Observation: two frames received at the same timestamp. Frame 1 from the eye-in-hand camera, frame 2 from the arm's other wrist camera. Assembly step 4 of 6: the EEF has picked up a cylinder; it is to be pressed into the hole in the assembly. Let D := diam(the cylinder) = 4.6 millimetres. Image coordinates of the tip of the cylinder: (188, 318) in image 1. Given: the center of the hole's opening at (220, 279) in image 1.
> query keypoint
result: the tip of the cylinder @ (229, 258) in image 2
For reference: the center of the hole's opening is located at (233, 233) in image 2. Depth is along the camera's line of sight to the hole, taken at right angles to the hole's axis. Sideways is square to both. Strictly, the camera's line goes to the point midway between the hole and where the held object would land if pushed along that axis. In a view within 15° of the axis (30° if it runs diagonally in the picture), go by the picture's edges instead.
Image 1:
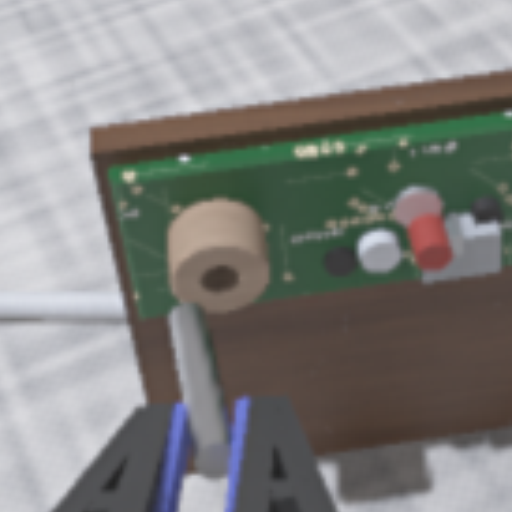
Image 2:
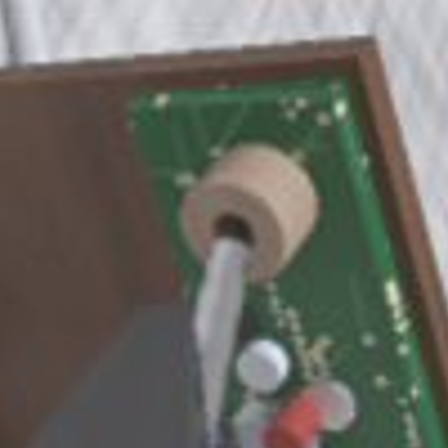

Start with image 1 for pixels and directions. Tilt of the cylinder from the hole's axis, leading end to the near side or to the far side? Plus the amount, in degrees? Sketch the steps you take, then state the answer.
Leading end at (188, 318)
20 mm back along its center line: (206, 411)
If it were straight, that would be at (197, 451)
The difference has a component of 32.6 px to the near side
At about 5.65 px/mm, that's 32.6 / 5.65 = 5.8 mm
Its tail end leans asin(5.8 / 20) = 17° that way, so its leading end points to the far side
Answer: 17° to the far side

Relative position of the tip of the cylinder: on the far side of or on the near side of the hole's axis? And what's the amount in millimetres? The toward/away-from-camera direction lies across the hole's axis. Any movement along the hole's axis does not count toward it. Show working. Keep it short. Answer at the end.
Image 1: leading end at (188, 318), hole at (220, 279)
Image 2: leading end at (229, 258), hole at (233, 233)
Let g be the gap along the axis, d the offset away from image 1's camera, and s the offset to the right in image 1
s ≈ -4.5 mm
In image 1 it looks 4.3 mm out along the axis: 0.73 g + 0.69 d + 0.01 s = 4.3
In image 2 it looks 1.3 mm across the axis (right is positive): -0.71 d + 0.71 s = 1.3
Solving: g = 11.9 mm, d = -6.3 mm
Answer: 6.3 mm to the near side

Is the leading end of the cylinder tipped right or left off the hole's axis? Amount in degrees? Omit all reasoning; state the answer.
4° left
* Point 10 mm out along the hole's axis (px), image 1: (225, 336)
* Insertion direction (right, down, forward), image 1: [-0.12, -0.59, 0.80]
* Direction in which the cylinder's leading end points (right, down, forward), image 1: [-0.19, -0.33, 0.93]
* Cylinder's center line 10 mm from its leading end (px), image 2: (215, 317)
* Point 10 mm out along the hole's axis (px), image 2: (193, 282)
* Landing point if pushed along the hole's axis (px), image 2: (275, 199)
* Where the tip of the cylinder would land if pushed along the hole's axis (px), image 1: (183, 249)

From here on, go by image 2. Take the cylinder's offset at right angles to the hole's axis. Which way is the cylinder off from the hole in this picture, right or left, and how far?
Right, 1.4 mm

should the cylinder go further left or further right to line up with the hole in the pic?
further left
